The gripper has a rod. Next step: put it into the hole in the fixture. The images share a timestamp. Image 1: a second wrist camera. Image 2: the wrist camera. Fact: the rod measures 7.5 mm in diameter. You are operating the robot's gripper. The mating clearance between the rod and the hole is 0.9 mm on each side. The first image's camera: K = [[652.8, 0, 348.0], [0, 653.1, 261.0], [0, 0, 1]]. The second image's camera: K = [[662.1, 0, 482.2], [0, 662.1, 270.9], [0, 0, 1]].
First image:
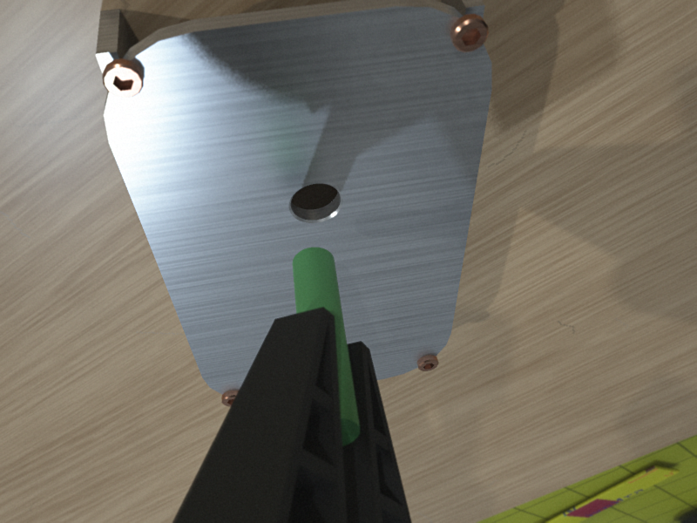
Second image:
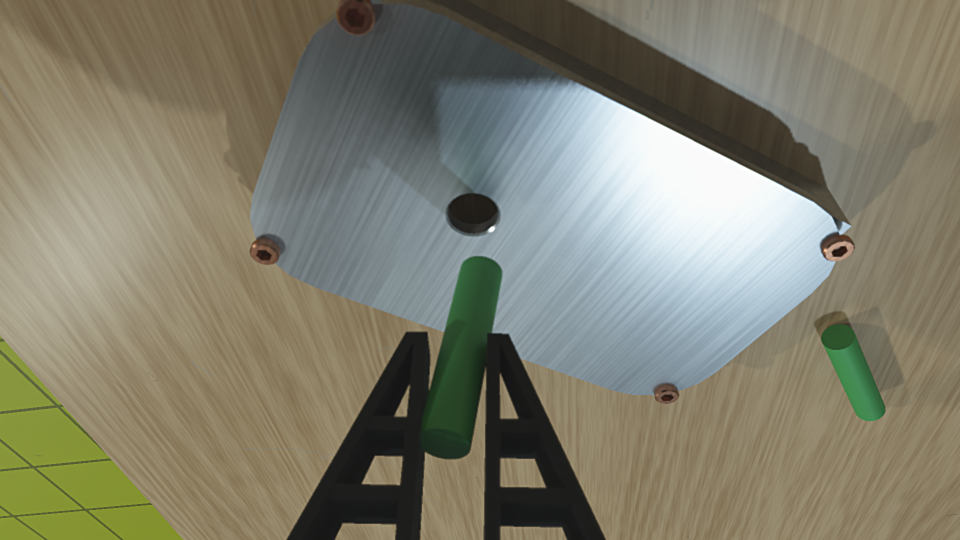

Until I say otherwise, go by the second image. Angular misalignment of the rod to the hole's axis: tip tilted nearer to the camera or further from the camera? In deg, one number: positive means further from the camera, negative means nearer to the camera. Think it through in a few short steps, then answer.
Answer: If it were straight, the rod would be seen about 43° from end-on
It's seen about 44° from end-on
Its back end leans 44 - 43 = 1° further from the camera, so its tip points nearer to the camera
Final answer: -1
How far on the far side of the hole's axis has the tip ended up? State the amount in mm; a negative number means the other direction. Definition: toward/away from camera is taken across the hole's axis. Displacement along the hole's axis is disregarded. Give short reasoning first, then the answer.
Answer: The second image: tip at (481, 271), hole at (473, 215)
The first image: tip at (313, 262), hole at (316, 203)
Let g be the gap along the axis, d the offset away from the second image's camera, and s the offset to the right in the second image
s ≈ 1.8 mm
In the second image it looks 9.8 mm out along the axis: 0.62 g + 0.79 d - 0.01 s = 9.8
In the first image it looks -2.7 mm across the axis (right is positive): -0.94 d + 0.35 s = -2.7
Solving: g = 11.3 mm, d = 3.5 mm
Final answer: 3.5
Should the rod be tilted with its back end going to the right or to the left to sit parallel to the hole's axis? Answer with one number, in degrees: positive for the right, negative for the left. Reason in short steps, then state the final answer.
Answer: Tip at (481, 271)
30 mm back along its center line: (450, 414)
If it were straight, that would be at (478, 415)
The difference has a component of 28.2 px to the left
At about 7.03 px/mm, that's 28.2 / 7.03 = 4.0 mm
Its back end leans asin(4.0 / 30) = 8° that way, so its tip points to the right
Final answer: 8
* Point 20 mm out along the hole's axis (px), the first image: (334, 287)
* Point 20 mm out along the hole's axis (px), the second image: (470, 291)
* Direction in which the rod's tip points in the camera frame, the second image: [0.15, -0.68, 0.72]
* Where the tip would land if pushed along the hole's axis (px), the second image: (482, 230)
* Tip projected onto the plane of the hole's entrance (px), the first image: (304, 217)
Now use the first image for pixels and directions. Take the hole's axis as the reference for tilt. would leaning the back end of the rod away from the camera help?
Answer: yes
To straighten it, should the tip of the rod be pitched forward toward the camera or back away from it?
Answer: The tip should be pitched forward toward the camera.
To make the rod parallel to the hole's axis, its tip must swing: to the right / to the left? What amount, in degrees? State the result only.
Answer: Left, 3 degrees
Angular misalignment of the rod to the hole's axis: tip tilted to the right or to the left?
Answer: Right
